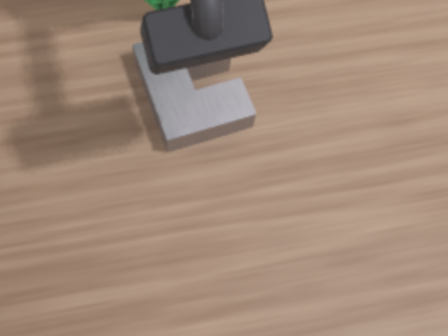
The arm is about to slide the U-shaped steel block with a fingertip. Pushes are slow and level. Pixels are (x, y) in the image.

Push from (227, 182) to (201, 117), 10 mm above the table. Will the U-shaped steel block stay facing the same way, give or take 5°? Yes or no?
Yes
